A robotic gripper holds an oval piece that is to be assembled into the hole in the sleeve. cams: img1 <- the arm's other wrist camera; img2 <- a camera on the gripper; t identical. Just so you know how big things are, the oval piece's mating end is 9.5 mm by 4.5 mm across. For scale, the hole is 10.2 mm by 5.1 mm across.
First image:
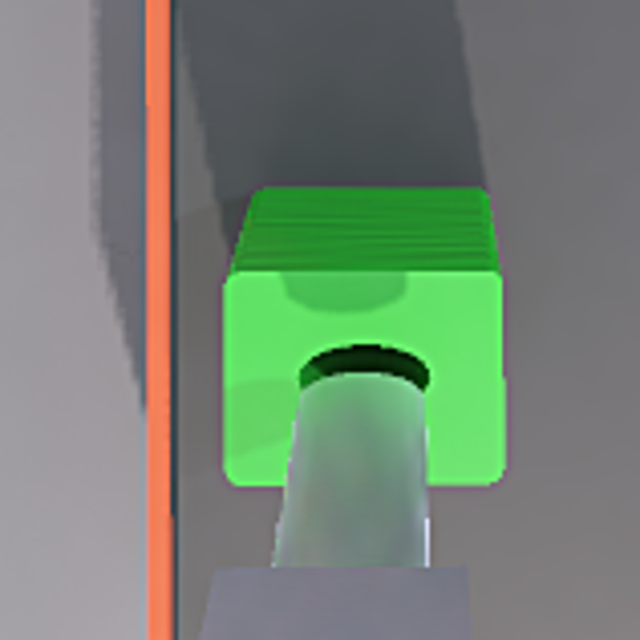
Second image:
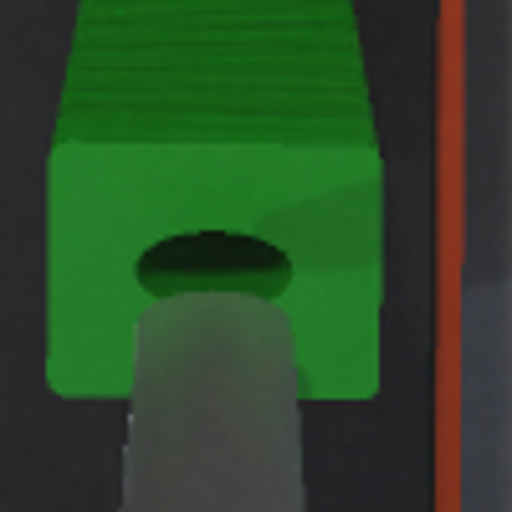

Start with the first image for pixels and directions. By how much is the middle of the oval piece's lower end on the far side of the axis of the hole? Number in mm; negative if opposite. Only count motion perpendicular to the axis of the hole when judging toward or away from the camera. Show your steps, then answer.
The first image: tip at (361, 402), hole at (364, 377)
The second image: tip at (214, 327), hole at (214, 271)
Let g be the gap along the axis, d the offset away from the first image's camera, and s the offset to the right in the first image
s ≈ -0.1 mm
In the first image it looks 1.8 mm out along the axis: 0.27 g + 0.96 d = 1.8
In the second image it looks 3.1 mm out along the axis: 0.45 g - 0.89 d - 0.06 s = 3.1
Solving: g = 6.8 mm, d = 0.0 mm
Final answer: 0.0

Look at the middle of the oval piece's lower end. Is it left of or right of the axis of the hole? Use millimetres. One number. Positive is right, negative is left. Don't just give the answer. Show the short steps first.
Tip at (361, 402), hole at (364, 377)
Gap along the axis ≈ 6.8 mm
Pushed straight in, it lands at (363, 377)
Its miss has a component of 1.0 px left
Scale that way ≈ 13.01 px/mm
Offset = 1.0 / 13.01 = 0.1 mm
Final answer: -0.1

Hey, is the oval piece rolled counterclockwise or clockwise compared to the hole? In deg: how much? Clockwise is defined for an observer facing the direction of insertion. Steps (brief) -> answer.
Across its tip, its midline runs from (299, 403) to (424, 402)
Matched to the hole, that would run from (299, 403) to (424, 402)
So it's rolled about 0°
Final answer: 0 degrees

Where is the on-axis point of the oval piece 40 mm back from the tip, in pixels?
(348, 600)

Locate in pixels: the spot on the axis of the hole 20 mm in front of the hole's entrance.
(359, 458)

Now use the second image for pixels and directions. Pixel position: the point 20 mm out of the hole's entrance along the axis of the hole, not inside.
(212, 456)

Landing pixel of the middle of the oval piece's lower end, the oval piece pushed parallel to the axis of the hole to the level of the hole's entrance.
(215, 271)

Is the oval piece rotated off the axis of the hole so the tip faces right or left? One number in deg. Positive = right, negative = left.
0

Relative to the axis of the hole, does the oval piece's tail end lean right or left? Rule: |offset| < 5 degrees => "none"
none
